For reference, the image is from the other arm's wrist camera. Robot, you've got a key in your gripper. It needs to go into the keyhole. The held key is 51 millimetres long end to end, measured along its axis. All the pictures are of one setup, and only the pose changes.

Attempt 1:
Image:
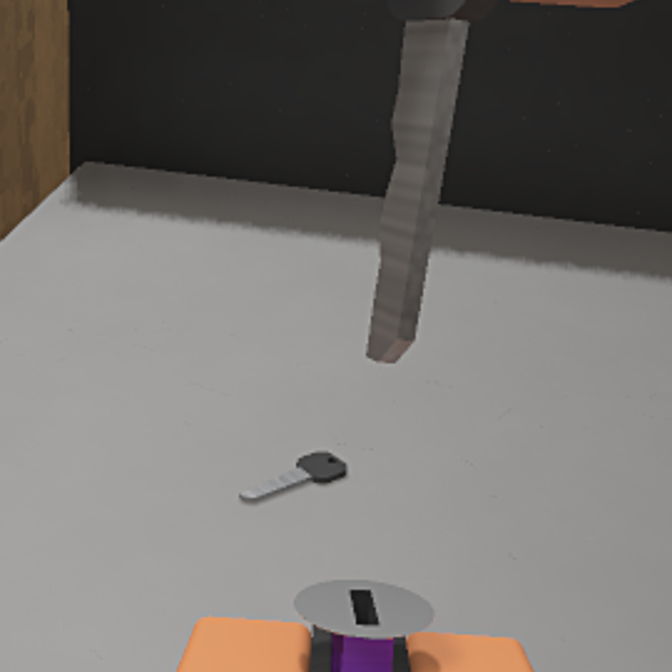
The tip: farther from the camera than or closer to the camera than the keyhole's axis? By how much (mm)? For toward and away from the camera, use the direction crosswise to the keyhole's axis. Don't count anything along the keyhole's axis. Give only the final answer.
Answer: 3 mm farther
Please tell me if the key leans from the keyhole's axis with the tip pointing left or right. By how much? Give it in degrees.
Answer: 5° left
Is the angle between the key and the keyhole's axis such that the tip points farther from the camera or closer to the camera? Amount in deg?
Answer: 1° closer
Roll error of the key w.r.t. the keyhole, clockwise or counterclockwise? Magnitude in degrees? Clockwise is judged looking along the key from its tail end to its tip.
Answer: 21° counterclockwise

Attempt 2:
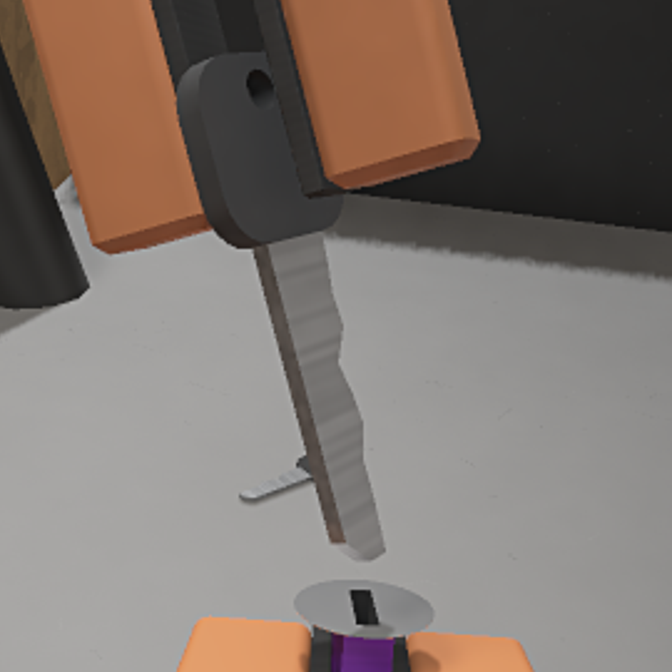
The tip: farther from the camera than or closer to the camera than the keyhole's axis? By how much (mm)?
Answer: 1 mm closer
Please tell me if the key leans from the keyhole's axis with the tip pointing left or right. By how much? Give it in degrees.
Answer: 19° right
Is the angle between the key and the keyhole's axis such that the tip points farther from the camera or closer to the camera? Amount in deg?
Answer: 4° closer
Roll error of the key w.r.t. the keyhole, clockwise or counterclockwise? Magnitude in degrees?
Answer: 42° clockwise

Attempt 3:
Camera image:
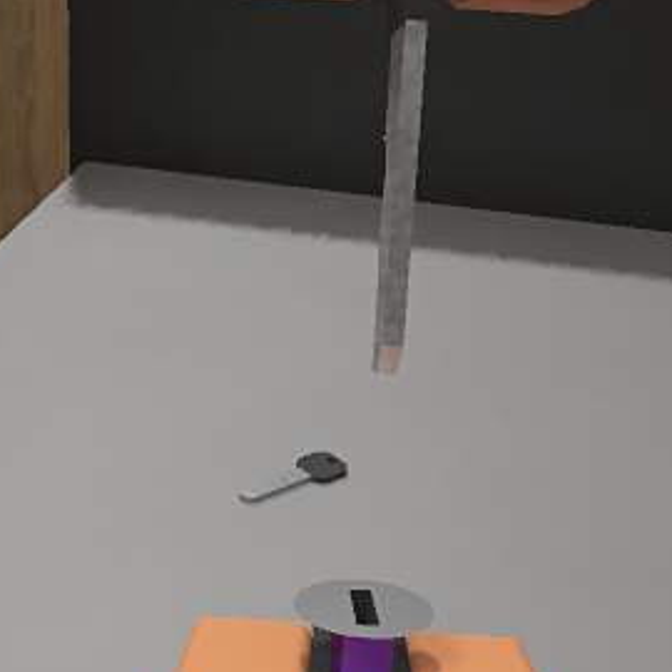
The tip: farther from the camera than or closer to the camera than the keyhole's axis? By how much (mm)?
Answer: 0 mm
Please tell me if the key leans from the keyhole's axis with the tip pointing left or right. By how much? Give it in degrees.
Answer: 1° right
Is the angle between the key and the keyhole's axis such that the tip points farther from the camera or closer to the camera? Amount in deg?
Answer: 6° closer
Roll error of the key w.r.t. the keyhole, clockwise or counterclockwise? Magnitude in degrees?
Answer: 1° counterclockwise

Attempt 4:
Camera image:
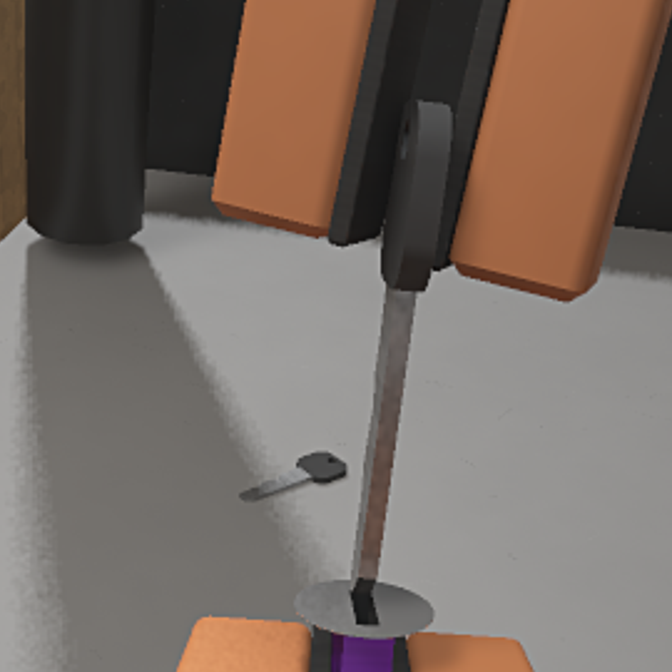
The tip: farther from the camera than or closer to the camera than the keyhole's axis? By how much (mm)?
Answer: 4 mm farther
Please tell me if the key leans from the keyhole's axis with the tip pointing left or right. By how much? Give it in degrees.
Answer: 3° left
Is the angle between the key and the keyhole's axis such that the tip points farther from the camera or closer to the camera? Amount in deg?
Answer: 0°
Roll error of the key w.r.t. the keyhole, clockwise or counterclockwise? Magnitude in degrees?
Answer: 0°

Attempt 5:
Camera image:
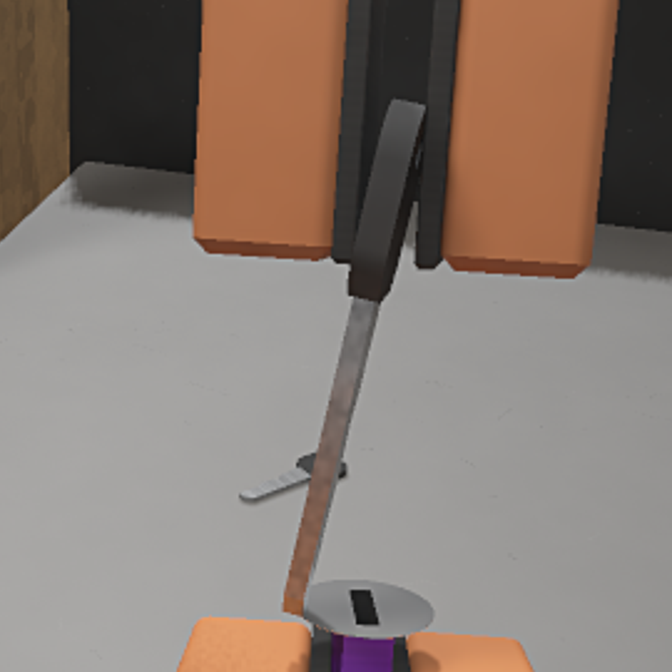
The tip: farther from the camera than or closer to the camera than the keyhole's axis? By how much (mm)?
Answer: 3 mm closer
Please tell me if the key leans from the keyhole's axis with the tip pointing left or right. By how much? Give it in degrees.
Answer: 9° left
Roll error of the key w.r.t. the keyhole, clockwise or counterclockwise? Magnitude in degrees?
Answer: 12° clockwise

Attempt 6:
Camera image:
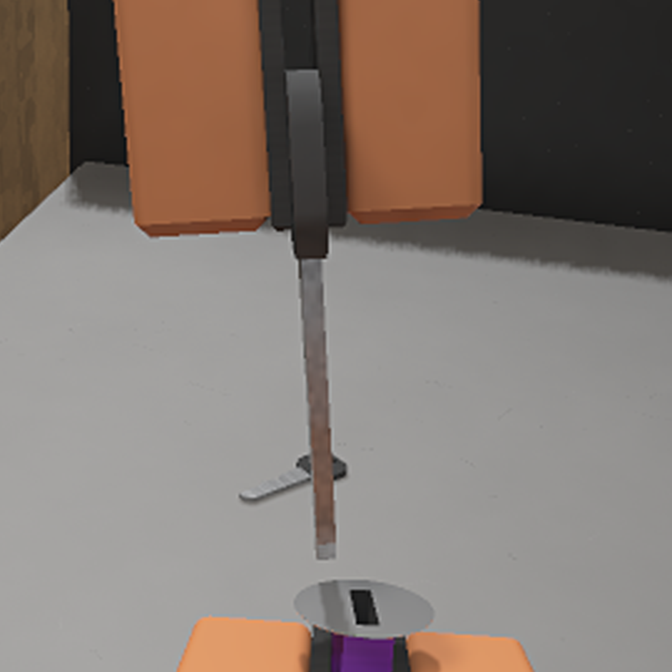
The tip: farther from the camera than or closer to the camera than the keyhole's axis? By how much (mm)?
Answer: 7 mm farther
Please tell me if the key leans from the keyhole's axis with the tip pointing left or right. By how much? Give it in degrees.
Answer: 7° right
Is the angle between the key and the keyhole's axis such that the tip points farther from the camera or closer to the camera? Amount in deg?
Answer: 2° farther
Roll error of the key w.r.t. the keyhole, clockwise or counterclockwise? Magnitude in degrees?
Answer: 0°
